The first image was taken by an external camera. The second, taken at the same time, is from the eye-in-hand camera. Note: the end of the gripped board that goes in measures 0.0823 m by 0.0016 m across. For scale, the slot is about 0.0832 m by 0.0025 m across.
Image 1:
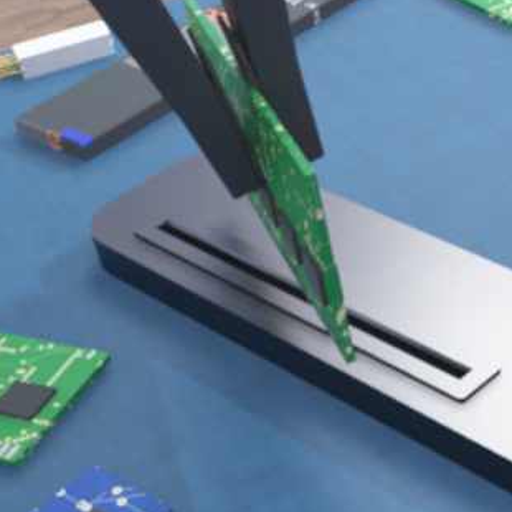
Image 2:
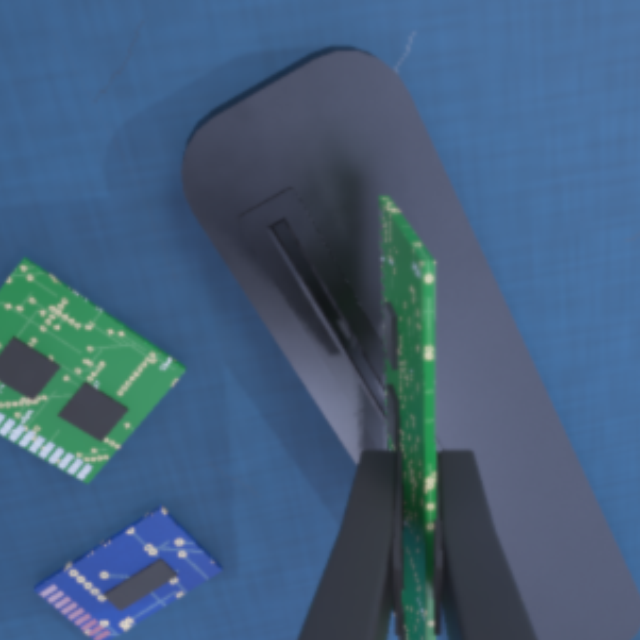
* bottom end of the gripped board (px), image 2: [390, 427]
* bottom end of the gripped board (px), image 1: [281, 246]
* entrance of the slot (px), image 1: [301, 292]
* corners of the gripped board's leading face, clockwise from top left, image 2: [378, 207], [388, 207], [399, 599], [391, 600]

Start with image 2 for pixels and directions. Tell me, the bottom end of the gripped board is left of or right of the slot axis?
left

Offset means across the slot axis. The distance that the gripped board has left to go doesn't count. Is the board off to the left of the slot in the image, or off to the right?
It's off to the left.
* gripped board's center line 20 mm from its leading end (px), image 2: [409, 483]
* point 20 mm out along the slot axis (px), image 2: [409, 468]
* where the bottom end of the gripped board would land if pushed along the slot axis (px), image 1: [289, 288]

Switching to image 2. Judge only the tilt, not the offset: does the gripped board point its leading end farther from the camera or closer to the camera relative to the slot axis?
farther

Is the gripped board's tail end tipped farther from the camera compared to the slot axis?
no

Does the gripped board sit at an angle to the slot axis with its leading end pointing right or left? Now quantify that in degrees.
0 degrees
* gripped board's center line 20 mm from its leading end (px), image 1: [258, 154]
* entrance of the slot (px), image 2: [389, 413]

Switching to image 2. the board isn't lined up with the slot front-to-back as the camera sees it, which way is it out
forward, toward the camera

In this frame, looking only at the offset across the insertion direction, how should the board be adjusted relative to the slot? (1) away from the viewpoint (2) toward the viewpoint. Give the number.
1
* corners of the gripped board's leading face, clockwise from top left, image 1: [223, 159], [231, 156], [352, 355], [343, 359]
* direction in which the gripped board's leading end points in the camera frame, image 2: [-0.18, -0.47, 0.87]
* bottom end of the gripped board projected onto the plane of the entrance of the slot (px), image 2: [381, 402]
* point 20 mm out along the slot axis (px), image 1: [283, 204]

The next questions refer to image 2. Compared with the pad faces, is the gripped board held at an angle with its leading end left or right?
left

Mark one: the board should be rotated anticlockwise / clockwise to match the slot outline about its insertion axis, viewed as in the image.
anticlockwise

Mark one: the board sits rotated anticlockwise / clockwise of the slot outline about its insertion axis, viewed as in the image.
clockwise

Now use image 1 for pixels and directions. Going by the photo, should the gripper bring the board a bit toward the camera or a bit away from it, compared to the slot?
A bit toward the camera, 2.2 mm.

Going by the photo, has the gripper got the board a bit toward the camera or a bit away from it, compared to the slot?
A bit away from the camera, 2.2 mm.

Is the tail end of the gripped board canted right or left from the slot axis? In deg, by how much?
1 degree left
